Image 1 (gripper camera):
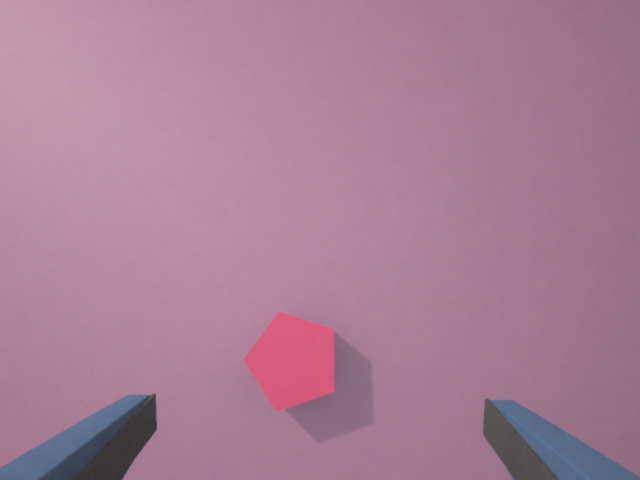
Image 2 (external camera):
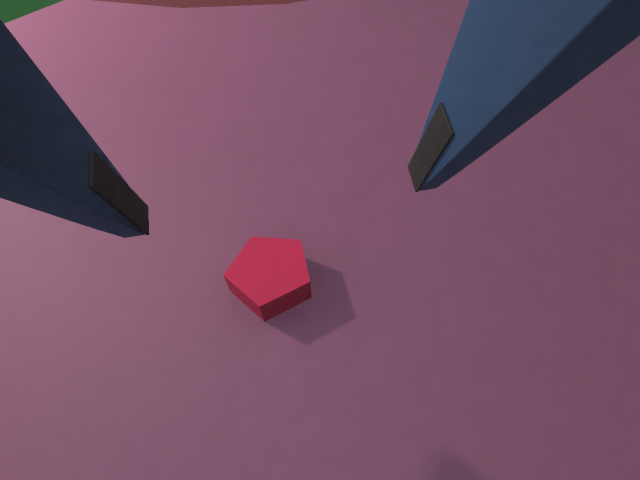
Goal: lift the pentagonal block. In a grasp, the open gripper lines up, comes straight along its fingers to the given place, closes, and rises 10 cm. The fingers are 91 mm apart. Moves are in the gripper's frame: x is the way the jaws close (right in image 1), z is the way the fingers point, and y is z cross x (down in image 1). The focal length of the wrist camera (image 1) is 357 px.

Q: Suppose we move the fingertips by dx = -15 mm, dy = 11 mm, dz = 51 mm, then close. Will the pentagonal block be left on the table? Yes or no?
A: Yes

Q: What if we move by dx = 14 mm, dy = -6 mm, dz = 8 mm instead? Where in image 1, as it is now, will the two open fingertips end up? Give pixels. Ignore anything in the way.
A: [213, 377] and [518, 382]

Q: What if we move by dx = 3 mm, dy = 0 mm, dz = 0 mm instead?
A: [168, 411] and [495, 416]

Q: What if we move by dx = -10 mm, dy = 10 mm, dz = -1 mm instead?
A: [118, 449] and [446, 454]

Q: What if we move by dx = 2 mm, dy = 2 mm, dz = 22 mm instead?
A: [193, 379] and [460, 383]

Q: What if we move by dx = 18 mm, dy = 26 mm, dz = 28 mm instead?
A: [242, 437] and [493, 441]

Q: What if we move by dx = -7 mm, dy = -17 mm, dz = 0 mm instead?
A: [131, 350] and [462, 355]

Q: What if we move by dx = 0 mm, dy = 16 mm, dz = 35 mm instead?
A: [200, 400] and [439, 403]
